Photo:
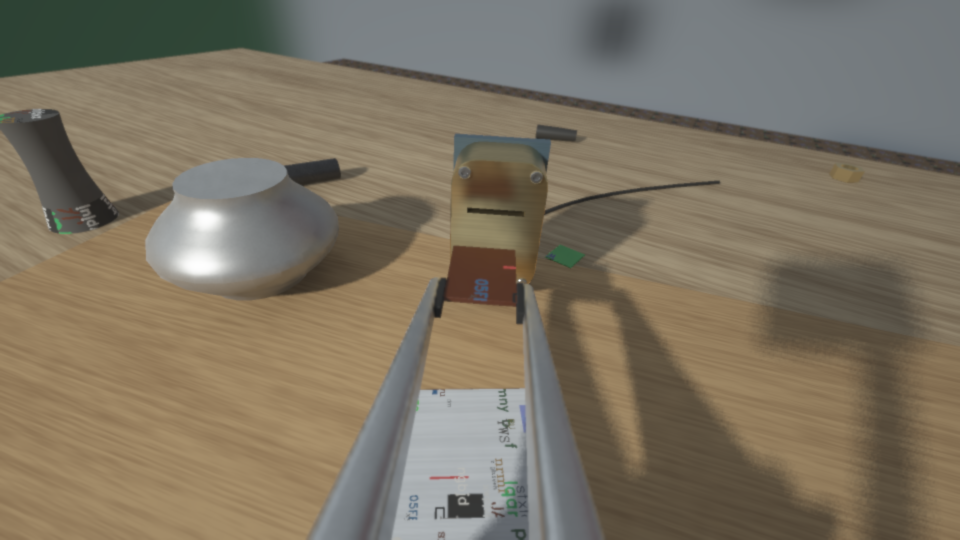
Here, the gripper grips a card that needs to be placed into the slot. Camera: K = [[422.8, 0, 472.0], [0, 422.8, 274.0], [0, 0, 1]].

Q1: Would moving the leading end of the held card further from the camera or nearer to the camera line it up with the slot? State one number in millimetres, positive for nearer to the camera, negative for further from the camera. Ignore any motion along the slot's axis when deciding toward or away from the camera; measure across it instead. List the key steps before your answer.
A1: Leading end at [484, 249], slot at [495, 212]
Gap along the axis ≈ 21.6 mm
Pushed straight in, it lands at [486, 222]
Its miss has a component of 11.0 px further from the camera
Scale that way ≈ 2.1 px/mm
Offset = 11.0 / 2.1 = 5.2 mm
So: 5.2
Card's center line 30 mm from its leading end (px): [480, 298]
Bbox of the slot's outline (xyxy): [466, 207, 525, 216]
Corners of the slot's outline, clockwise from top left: [467, 207], [525, 211], [524, 216], [466, 212]
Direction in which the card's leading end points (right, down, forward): [0.07, -0.58, 0.81]
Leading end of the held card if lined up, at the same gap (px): [494, 238]
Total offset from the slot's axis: 6.4 mm
